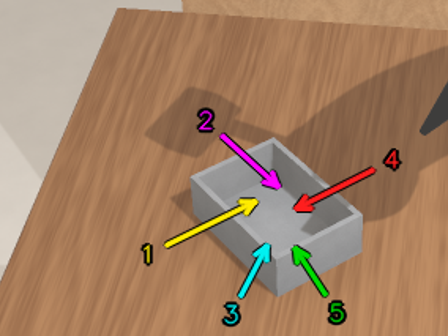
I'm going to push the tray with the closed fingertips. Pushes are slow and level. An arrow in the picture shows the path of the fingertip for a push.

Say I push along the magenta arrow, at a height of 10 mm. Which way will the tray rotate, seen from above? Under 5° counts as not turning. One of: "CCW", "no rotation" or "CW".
CW
